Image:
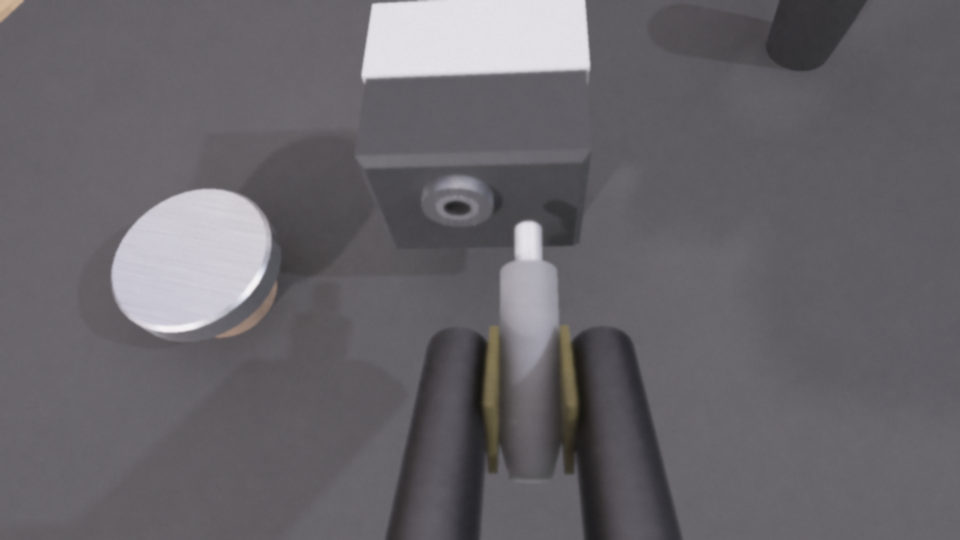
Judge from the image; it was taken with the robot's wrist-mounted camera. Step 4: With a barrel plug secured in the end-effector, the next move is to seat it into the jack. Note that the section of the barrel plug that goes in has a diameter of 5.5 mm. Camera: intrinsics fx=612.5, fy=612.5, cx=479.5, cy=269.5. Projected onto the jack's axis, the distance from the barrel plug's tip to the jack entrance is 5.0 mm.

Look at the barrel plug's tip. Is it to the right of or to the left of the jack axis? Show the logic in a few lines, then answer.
Tip at [528, 225], jack at [457, 208]
Gap along the axis ≈ 5.0 mm
Pushed straight in, it lands at [528, 205]
Its miss has a component of 70.6 px right
Scale that way ≈ 4.62 px/mm
Offset = 70.6 / 4.62 = 15.3 mm
=> right

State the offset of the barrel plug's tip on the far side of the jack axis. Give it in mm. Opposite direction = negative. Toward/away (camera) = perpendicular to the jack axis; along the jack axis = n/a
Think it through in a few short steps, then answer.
Tip at [528, 225], jack at [457, 208]
Gap along the axis ≈ 5.0 mm
Pushed straight in, it lands at [528, 205]
Its miss has a component of 3.9 px to the near side
Scale that way ≈ 2.52 px/mm
Offset = 3.9 / 2.52 = 1.5 mm
=> -1.5

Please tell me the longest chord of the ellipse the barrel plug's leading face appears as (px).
18

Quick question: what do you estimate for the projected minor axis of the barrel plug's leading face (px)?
9

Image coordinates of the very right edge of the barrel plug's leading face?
[537, 225]

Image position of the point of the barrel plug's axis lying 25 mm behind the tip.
[529, 337]

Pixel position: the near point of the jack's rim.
[456, 200]

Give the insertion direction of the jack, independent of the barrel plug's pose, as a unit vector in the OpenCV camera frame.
[0.02, -0.89, 0.45]

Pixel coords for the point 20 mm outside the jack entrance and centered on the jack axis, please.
[453, 291]

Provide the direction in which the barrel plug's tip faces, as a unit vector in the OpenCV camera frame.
[0.03, -0.89, 0.45]

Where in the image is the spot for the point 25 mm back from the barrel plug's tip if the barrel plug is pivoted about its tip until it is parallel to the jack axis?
[529, 336]

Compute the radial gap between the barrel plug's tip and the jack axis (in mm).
15.4
